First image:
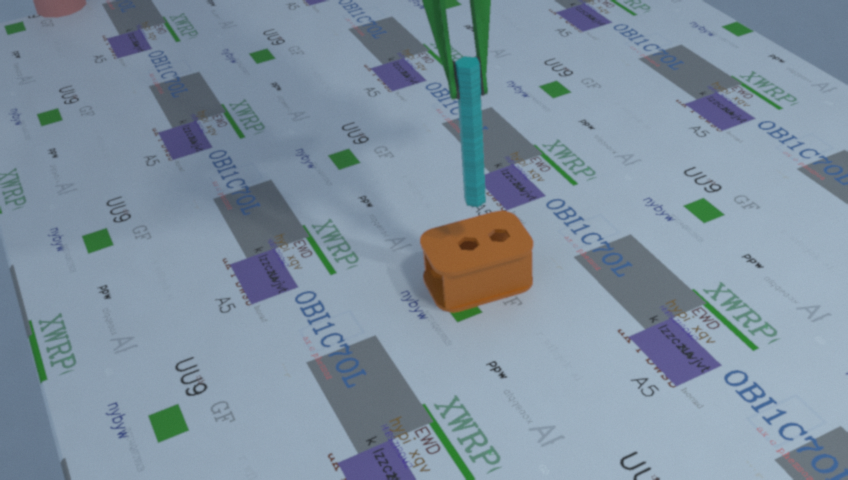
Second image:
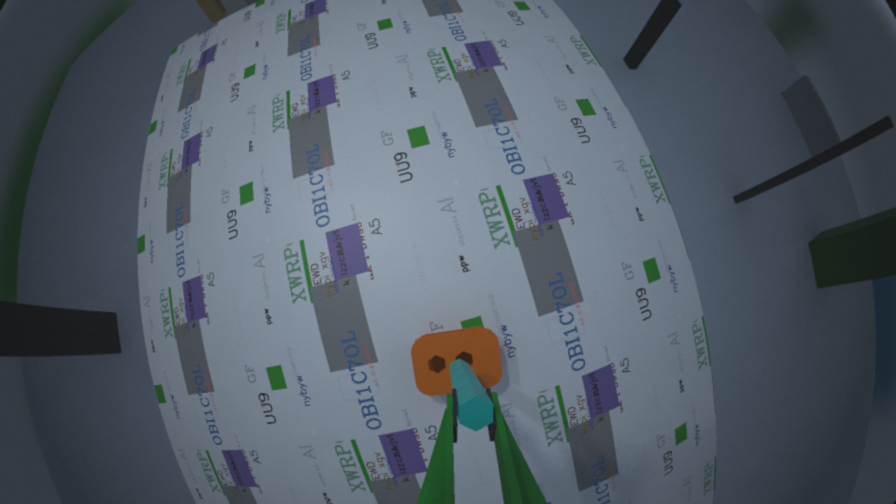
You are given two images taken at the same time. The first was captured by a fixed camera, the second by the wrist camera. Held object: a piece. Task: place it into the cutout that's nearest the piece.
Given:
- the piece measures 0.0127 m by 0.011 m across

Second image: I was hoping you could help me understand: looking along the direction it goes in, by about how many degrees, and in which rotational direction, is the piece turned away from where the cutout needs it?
8° clockwise
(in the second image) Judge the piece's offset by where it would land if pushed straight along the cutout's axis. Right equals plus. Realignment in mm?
4.9 mm
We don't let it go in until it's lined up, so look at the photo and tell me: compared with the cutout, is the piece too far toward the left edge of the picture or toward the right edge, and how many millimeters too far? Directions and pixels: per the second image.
Toward the left edge, 4.9 mm
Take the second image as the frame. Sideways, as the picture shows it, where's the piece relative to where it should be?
Too far left
